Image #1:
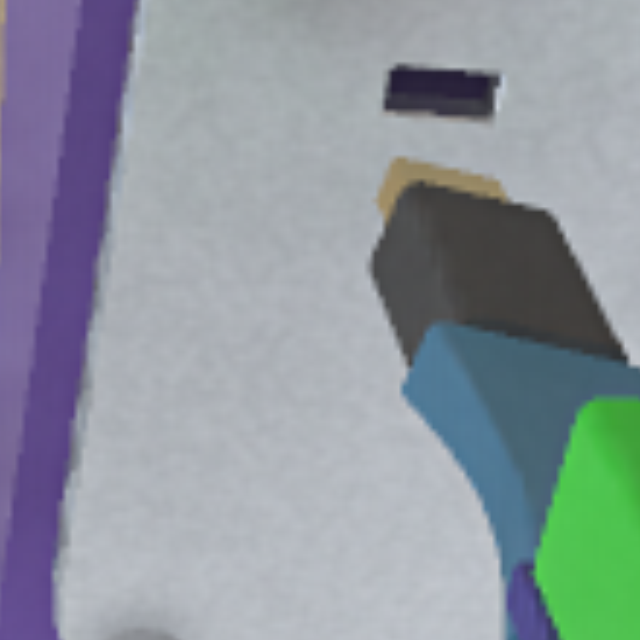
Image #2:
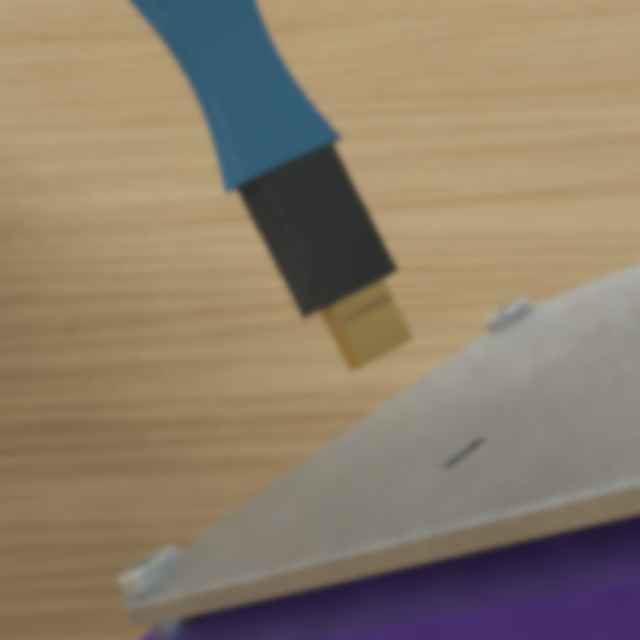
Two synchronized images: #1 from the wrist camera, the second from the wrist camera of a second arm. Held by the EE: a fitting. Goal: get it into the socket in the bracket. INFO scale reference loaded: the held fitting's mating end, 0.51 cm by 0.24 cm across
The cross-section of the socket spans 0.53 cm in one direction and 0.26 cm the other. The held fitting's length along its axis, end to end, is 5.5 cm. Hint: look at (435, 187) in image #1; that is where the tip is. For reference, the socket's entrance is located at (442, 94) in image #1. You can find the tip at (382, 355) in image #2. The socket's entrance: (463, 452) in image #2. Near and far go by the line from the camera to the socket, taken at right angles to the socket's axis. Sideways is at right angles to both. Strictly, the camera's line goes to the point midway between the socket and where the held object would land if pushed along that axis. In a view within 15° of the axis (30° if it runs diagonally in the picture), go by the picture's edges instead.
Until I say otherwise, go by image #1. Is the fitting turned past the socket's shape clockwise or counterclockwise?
clockwise
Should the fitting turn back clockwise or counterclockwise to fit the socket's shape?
counterclockwise
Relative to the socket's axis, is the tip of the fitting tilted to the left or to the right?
left
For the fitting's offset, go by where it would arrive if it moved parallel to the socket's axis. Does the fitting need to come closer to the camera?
No.
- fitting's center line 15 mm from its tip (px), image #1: (514, 360)
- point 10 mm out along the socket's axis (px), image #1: (476, 196)
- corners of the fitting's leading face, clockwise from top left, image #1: (392, 153), (497, 178), (478, 220), (374, 196)
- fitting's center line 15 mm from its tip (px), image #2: (295, 187)
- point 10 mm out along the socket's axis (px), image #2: (403, 345)
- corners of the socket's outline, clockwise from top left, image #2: (432, 471), (473, 439), (493, 433), (452, 465)
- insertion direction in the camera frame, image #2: [0.48, 0.87, 0.11]
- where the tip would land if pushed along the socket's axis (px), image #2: (444, 465)
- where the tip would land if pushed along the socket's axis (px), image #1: (403, 84)
